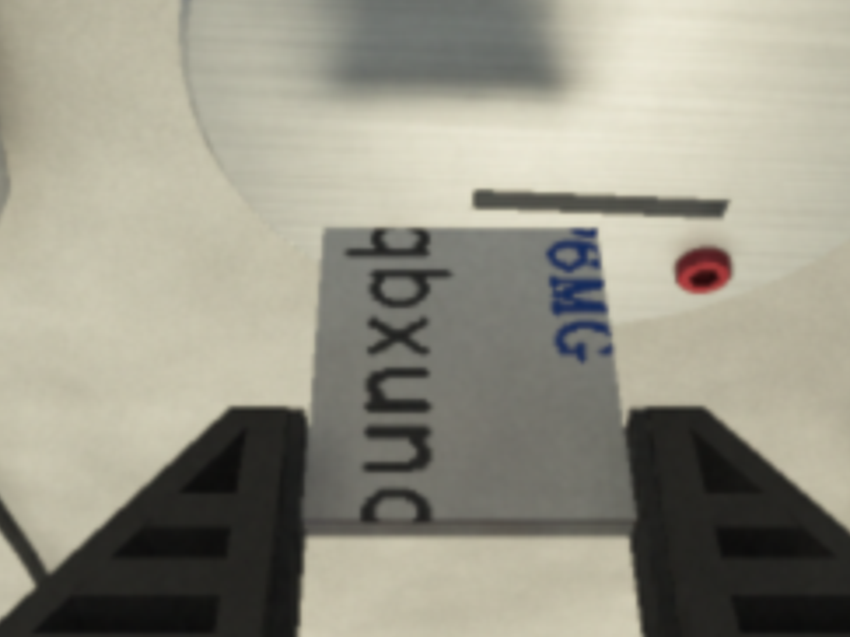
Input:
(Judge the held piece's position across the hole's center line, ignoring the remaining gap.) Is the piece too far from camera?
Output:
No

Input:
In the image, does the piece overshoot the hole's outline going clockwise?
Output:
No.

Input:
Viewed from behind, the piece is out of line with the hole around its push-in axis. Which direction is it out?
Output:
Counterclockwise

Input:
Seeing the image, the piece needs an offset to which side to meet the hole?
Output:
The right

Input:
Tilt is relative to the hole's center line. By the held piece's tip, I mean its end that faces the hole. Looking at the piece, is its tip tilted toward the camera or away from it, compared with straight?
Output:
away

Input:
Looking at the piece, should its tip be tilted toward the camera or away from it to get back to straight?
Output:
toward

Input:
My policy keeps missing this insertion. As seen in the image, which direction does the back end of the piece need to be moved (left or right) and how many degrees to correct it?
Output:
Left, 2 degrees
